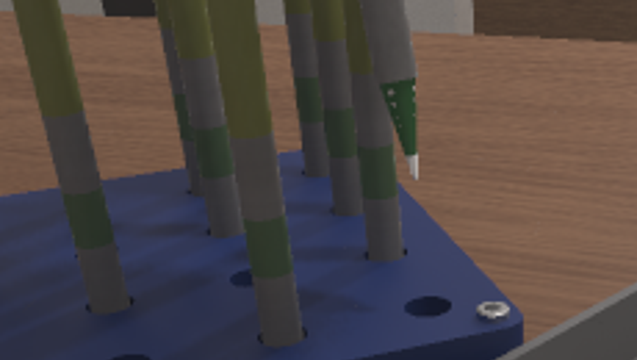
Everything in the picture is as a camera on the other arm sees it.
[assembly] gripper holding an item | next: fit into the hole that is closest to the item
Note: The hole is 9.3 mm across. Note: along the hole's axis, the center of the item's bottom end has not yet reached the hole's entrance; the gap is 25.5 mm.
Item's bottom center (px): [415, 179]
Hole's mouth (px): [428, 306]
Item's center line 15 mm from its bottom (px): [399, 91]
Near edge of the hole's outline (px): [428, 317]
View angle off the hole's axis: 65°
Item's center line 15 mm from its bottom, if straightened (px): [409, 93]
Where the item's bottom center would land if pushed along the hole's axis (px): [425, 309]
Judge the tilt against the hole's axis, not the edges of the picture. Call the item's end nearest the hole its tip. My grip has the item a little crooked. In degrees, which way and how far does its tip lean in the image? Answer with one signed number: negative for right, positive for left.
-7°
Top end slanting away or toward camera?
away
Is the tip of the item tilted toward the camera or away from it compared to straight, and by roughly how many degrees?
Toward the camera, 13°
